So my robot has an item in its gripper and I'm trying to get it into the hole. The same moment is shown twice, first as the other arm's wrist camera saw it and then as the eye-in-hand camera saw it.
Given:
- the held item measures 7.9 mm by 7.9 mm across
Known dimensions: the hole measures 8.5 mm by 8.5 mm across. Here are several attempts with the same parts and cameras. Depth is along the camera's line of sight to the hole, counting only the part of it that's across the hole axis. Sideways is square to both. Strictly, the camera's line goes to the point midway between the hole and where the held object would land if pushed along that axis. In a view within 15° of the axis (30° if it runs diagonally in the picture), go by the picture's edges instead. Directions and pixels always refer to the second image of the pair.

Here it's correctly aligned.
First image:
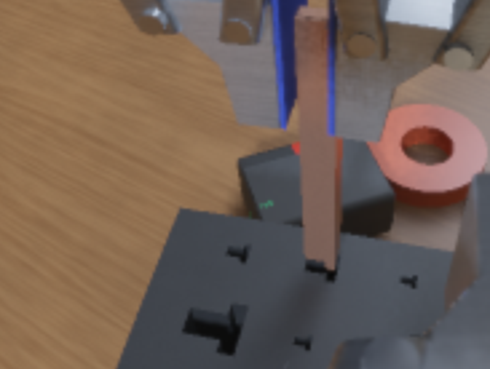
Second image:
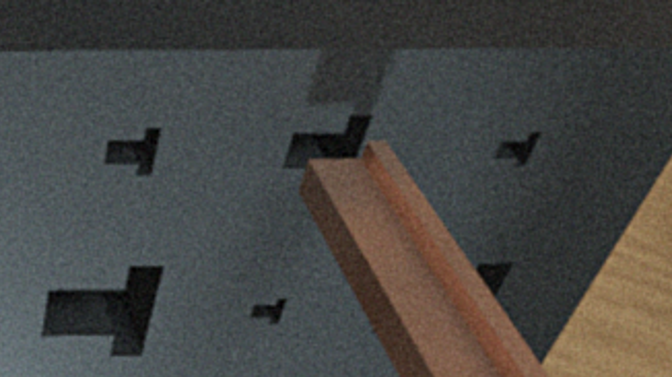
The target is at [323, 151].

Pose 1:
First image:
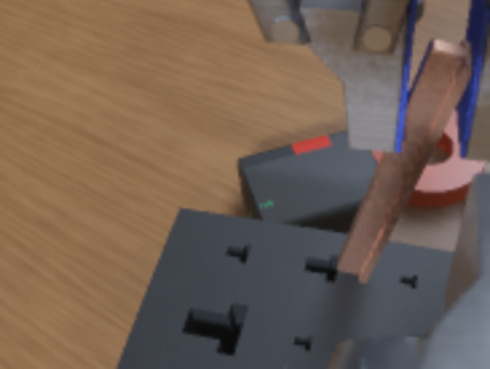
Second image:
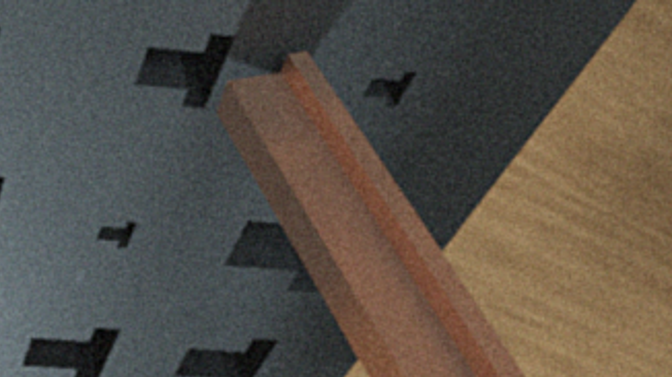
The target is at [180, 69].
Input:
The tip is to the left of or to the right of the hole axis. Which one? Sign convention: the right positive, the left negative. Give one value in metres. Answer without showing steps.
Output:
0.0065
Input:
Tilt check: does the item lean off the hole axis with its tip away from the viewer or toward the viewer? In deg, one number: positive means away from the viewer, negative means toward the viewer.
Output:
-6
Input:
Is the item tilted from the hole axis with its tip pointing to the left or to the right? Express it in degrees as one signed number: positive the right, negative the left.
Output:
-11
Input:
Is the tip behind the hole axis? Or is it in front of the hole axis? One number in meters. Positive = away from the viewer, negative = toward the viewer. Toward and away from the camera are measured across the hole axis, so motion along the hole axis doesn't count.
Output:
0.0044
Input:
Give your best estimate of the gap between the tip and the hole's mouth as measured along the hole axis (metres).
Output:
0.0017 m

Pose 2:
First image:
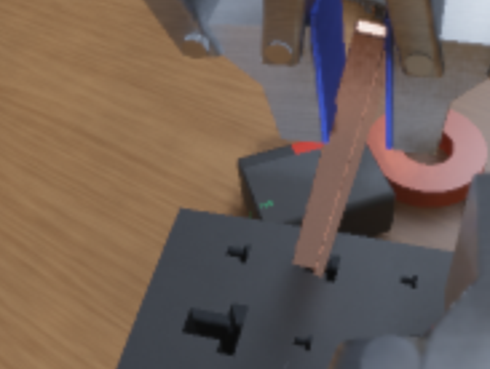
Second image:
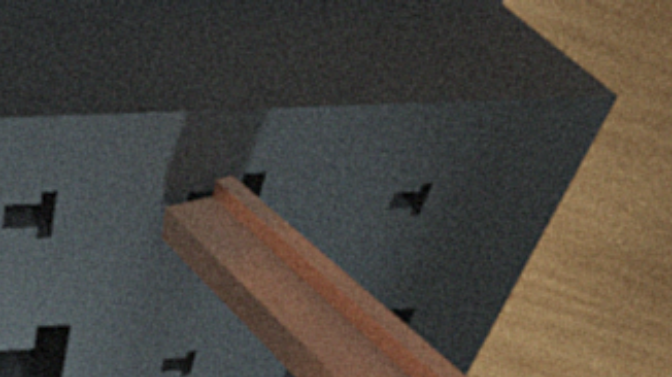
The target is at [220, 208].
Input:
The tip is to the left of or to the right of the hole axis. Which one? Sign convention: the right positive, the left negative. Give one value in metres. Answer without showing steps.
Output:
-0.0028
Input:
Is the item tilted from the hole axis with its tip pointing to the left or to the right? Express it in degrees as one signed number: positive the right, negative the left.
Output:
-10
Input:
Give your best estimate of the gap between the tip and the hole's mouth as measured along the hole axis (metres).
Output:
0.0009 m

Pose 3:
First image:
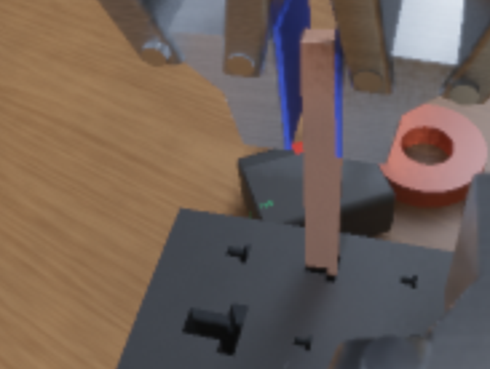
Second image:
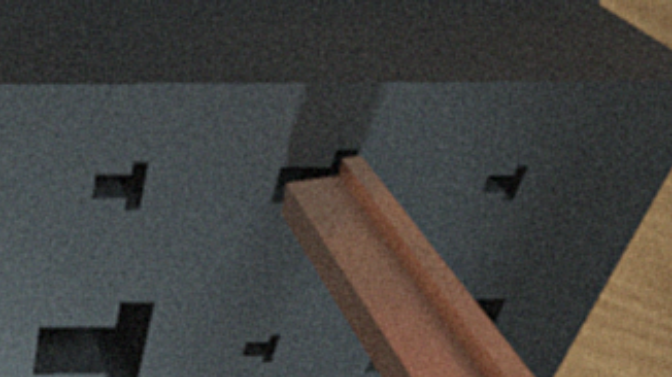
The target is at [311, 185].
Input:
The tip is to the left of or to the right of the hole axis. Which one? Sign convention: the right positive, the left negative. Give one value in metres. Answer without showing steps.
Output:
0.0001
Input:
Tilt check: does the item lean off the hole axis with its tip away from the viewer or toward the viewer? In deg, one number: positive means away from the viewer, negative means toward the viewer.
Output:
-2
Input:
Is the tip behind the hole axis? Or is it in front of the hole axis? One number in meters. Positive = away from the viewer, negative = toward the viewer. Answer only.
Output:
-0.0001
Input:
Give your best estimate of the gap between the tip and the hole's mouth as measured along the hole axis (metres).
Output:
0.0020 m

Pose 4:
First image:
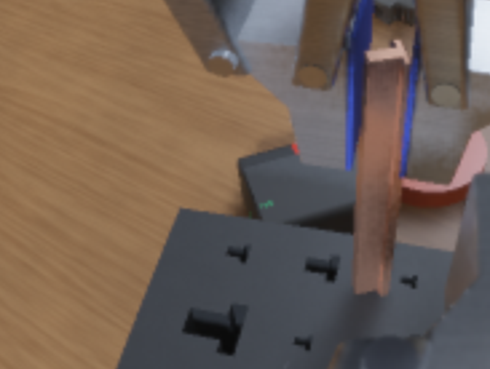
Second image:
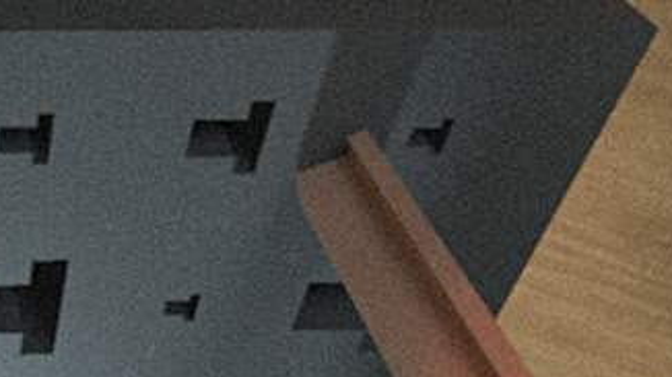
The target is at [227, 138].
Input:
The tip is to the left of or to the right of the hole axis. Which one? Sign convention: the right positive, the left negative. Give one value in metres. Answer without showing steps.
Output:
0.0075
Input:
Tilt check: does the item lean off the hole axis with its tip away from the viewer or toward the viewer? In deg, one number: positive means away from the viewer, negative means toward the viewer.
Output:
0
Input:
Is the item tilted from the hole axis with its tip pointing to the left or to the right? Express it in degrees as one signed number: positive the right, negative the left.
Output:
0
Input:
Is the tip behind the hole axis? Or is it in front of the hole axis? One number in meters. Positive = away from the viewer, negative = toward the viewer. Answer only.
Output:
0.0111
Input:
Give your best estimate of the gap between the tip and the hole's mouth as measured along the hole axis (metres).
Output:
0.0005 m
